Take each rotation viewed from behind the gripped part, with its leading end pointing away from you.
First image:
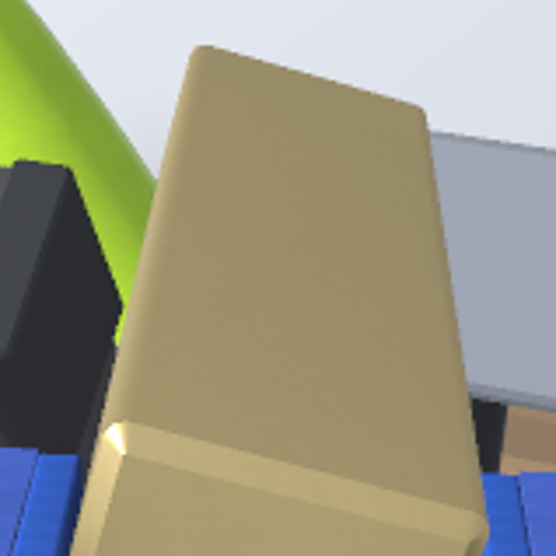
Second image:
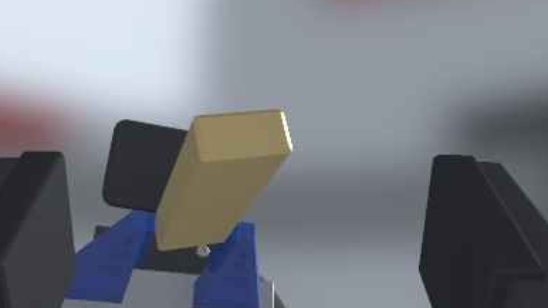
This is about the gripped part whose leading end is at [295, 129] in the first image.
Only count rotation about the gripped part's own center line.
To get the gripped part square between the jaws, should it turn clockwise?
no
